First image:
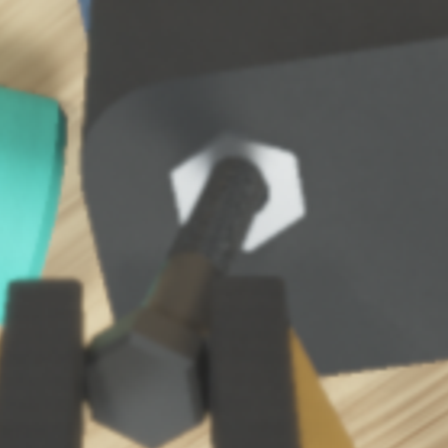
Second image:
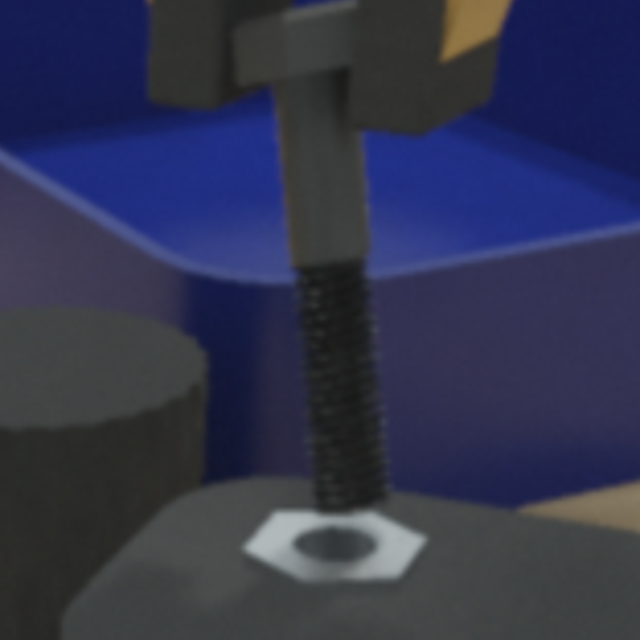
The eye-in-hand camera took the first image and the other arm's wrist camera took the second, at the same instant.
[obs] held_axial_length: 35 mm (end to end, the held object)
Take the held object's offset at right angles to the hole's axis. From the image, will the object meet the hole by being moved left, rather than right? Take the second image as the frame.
Yes

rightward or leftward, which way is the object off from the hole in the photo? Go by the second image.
rightward

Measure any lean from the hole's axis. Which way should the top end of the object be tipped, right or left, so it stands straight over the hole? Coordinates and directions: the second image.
It should be tipped right.

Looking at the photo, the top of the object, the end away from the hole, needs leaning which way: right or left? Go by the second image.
right

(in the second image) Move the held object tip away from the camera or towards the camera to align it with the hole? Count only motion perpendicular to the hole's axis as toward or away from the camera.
towards

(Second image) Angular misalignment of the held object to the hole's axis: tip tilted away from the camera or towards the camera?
towards
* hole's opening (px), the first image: (238, 193)
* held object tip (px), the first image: (238, 182)
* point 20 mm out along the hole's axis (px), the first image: (248, 331)
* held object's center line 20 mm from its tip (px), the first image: (187, 292)
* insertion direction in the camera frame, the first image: [0.01, -0.43, 0.90]
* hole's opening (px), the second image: (334, 543)
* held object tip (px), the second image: (352, 509)
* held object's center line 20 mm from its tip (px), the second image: (328, 234)
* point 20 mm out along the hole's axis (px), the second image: (361, 279)
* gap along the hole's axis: 1.8 mm
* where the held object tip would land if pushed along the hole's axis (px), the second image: (349, 530)
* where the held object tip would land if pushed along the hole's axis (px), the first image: (237, 170)
